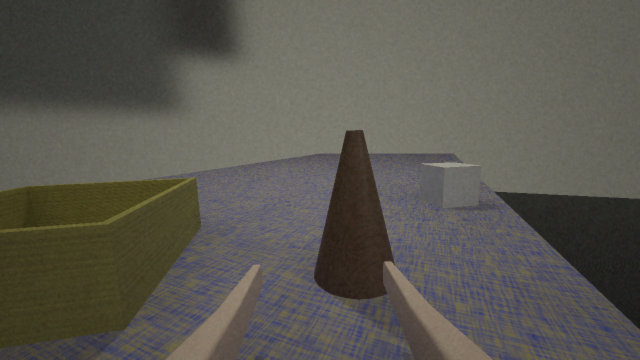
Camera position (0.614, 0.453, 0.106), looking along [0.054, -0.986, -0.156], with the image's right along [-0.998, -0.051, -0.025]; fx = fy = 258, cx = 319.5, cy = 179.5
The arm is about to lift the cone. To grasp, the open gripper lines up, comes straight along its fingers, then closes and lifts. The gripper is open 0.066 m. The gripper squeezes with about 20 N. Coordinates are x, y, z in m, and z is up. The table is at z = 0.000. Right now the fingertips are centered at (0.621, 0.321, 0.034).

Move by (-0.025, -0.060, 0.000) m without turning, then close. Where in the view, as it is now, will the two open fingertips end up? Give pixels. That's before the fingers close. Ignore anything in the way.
(315, 234) and (401, 232)

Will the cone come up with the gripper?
Yes
